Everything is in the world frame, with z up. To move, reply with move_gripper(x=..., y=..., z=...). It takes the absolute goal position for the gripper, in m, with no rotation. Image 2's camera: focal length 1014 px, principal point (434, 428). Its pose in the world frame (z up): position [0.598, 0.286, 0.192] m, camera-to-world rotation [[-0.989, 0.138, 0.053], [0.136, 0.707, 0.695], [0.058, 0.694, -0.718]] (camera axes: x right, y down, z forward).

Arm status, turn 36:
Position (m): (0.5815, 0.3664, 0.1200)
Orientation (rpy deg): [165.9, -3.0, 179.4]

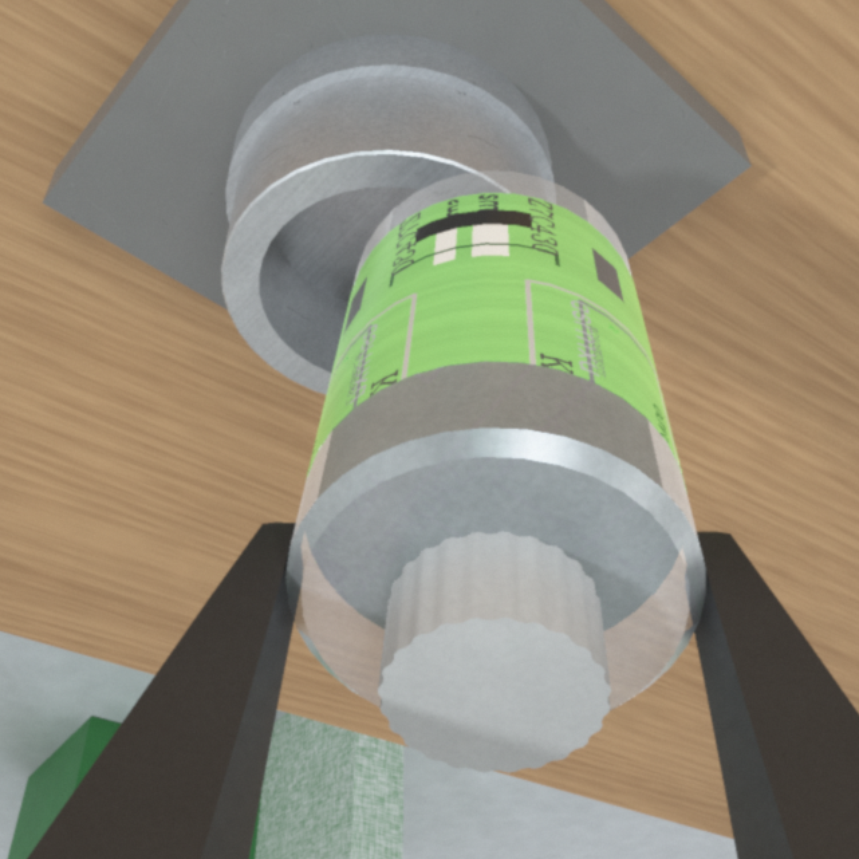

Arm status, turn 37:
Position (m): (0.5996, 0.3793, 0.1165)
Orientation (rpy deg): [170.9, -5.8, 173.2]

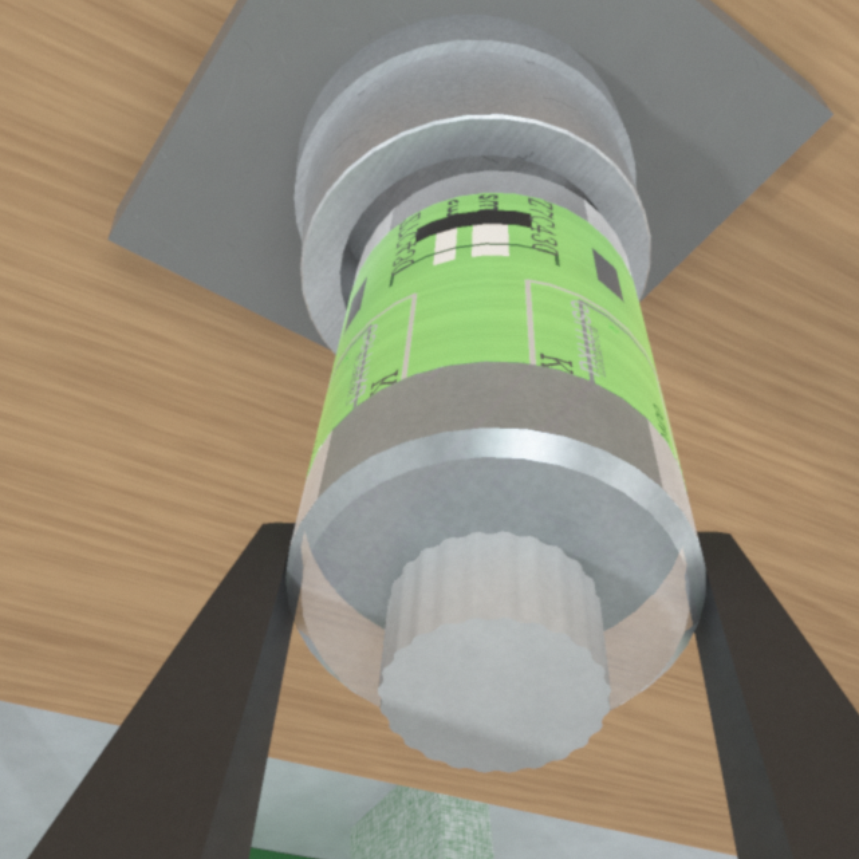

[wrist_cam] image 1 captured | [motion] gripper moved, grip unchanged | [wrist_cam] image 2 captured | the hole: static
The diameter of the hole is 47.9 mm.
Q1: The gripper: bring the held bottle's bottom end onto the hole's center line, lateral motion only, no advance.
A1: move_gripper(x=0.6016, y=0.3825, z=0.1165)
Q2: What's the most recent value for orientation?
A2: [170.9, -5.8, 173.2]
